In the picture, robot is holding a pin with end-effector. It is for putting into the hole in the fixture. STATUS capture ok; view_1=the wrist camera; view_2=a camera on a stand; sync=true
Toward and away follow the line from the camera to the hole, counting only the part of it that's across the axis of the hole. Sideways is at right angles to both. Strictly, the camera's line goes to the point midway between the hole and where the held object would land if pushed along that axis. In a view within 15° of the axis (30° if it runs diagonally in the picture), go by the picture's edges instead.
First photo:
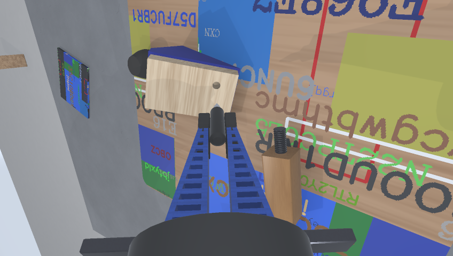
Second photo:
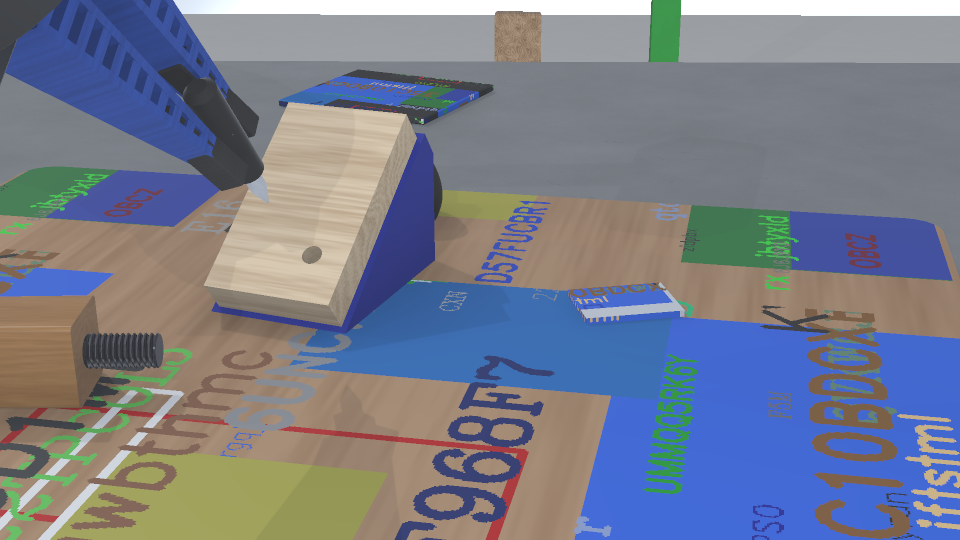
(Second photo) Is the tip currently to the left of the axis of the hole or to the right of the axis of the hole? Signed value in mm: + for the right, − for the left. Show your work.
Tip at [267, 202], hole at [311, 254]
Gap along the axis ≈ 28.7 mm
Pushed straight in, it lands at [301, 255]
Its miss has a component of 9.4 px to the left
Scale that way ≈ 3.27 px/mm
Offset = 9.4 / 3.27 = 2.9 mm
So: -2.9

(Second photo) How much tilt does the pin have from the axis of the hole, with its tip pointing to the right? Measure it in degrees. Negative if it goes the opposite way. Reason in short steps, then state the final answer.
Tip at [267, 202]
50 mm back along its center line: [199, 91]
If it were straight, that would be at [198, 91]
The difference has a component of 1.3 px to the right
At about 3.87 px/mm, that's 1.3 / 3.87 = 0.3 mm
Its back end leans asin(0.3 / 50) = 0° that way
So: 0

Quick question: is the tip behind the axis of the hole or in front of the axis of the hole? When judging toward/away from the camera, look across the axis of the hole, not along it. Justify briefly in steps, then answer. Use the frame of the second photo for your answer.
The second photo: tip at [267, 202], hole at [311, 254]
The first photo: tip at [216, 103], hole at [216, 85]
Let g be the gap along the axis, d the offset away from the second photo's camera, and s the offset to the right in the second photo
s ≈ -2.9 mm
In the second photo it looks 19.8 mm out along the axis: 0.63 g + 0.77 d = 19.8
In the first photo it looks -0.1 mm across the axis (right is positive): -0.81 d - 0.58 s = -0.1
Solving: g = 28.7 mm, d = 2.2 mm
So: Behind
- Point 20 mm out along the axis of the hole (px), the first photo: [216, 94]
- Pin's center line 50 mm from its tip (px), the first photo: [217, 139]
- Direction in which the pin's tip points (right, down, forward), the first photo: [-0.04, -0.49, 0.87]
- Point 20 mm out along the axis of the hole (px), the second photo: [289, 218]
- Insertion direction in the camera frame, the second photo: [0.23, 0.53, 0.81]
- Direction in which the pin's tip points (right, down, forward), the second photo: [0.22, 0.53, 0.82]
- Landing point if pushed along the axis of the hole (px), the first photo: [216, 89]
